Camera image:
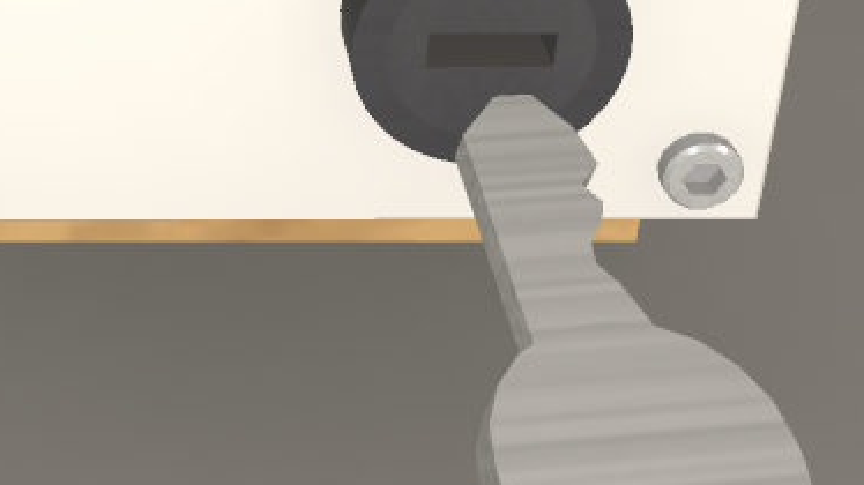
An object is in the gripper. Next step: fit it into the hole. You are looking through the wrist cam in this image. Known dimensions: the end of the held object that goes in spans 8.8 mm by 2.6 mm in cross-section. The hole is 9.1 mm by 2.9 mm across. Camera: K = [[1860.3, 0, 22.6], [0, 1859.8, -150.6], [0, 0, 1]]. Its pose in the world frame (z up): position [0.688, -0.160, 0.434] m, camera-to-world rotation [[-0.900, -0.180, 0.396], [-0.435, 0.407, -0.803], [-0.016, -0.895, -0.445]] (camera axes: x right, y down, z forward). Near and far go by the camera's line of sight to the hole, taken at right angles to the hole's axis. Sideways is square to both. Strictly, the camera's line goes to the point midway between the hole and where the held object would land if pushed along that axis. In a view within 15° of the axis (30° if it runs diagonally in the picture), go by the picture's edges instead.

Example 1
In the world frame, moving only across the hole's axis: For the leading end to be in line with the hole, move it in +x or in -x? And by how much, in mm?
1 mm +x
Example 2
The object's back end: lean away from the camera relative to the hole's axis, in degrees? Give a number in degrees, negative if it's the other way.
21
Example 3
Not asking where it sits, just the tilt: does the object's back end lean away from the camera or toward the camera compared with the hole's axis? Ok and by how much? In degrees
21° away
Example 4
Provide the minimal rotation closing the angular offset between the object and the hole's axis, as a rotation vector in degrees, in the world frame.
[18, 8, -8]
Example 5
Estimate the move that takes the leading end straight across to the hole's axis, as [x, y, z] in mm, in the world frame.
[0.7, 0.3, 2.7]
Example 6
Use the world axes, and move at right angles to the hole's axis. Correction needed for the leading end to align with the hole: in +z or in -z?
+z
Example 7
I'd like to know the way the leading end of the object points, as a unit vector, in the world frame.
[0.51, -0.79, 0.34]
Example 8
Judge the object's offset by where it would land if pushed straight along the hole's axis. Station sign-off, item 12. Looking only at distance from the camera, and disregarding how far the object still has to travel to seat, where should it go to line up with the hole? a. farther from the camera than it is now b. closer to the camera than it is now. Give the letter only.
b
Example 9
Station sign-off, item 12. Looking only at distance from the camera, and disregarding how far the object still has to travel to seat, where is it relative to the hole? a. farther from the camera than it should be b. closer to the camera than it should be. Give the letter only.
a
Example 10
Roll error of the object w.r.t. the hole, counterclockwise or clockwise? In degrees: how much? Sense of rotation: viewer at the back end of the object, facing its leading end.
3° clockwise
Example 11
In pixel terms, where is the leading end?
(507, 106)
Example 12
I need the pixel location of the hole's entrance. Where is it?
(491, 50)
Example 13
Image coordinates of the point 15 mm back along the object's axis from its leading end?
(576, 295)
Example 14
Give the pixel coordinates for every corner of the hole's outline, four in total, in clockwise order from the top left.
(428, 33), (557, 32), (553, 66), (425, 67)
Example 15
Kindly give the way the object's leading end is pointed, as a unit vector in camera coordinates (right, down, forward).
[-0.12, -0.72, 0.69]
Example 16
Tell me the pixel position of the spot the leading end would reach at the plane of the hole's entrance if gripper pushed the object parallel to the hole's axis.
(498, 82)
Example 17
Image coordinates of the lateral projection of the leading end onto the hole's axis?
(500, 73)
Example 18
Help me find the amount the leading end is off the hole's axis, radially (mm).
3
